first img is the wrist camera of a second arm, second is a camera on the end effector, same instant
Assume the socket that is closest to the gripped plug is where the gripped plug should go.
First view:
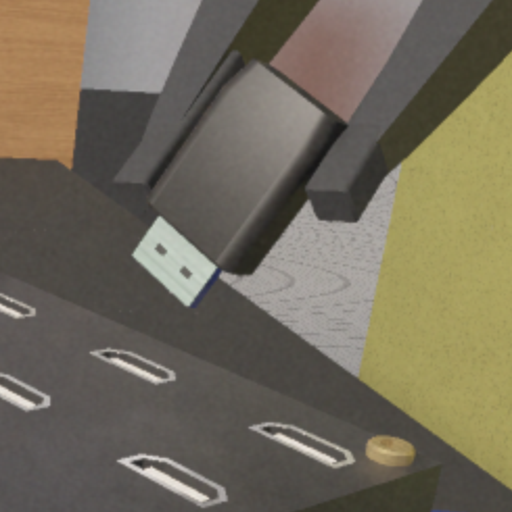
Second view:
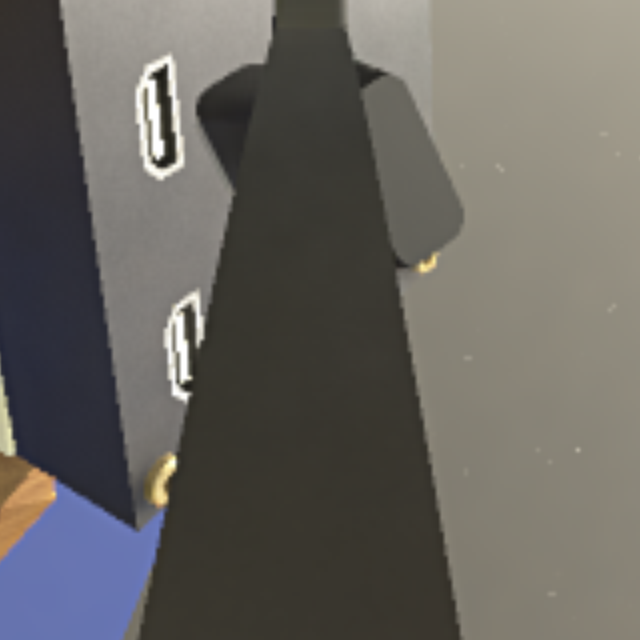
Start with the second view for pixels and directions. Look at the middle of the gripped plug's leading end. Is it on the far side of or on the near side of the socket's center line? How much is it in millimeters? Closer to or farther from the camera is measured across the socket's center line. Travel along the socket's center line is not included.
Near side, 3.1 mm
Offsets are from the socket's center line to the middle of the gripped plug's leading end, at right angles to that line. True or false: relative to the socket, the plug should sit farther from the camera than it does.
True
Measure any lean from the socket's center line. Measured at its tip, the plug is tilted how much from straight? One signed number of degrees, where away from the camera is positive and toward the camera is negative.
+26°
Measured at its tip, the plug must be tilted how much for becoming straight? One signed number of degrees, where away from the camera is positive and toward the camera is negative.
-26°
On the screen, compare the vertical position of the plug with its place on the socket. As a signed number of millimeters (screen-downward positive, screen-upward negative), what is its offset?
+1.0 mm
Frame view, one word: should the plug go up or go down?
up
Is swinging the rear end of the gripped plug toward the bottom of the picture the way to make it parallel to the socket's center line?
Yes
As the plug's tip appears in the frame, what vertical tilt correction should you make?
Tip tilted up
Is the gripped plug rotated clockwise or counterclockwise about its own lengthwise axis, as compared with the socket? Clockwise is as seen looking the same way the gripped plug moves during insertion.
Counterclockwise
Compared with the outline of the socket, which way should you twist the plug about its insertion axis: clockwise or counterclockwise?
Twist it clockwise.
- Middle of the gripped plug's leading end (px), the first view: [165, 282]
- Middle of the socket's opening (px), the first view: [136, 364]
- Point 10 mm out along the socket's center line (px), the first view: [144, 308]
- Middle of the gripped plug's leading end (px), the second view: [225, 152]
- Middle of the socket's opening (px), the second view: [159, 120]
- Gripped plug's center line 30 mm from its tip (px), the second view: [360, 166]
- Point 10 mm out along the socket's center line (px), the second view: [215, 140]
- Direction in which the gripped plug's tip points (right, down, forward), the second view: [-0.52, 0.06, 0.85]
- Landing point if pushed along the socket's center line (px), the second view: [141, 123]
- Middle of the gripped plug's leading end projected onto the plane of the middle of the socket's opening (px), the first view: [154, 364]
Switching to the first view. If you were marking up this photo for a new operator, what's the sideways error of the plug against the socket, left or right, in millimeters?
Right, 2.9 mm
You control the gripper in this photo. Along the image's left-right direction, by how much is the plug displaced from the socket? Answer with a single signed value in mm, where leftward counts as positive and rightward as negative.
-2.9 mm
